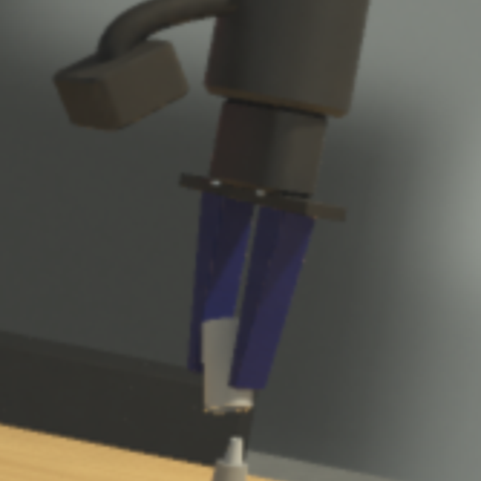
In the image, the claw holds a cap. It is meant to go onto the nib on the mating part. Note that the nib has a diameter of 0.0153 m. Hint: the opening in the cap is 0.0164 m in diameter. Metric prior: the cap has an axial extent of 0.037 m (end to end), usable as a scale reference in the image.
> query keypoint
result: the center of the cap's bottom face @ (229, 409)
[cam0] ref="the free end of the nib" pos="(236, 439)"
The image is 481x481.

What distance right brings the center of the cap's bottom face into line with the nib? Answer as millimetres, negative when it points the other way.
+5.7
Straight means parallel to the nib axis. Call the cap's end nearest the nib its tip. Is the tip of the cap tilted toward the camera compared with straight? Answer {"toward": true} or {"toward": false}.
{"toward": true}
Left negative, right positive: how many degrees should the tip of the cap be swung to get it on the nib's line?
-13.2°
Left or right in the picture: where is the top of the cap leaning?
Left
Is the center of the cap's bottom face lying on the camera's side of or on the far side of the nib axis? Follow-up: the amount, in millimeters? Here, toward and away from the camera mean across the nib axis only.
Hard to tell from this view: somewhere between 0.0 mm and 26.0 mm to the far side. A closer look or another angle would help.
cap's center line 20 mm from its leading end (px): (227, 362)
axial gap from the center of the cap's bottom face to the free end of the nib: 11.7 mm
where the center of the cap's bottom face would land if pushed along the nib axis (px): (223, 436)
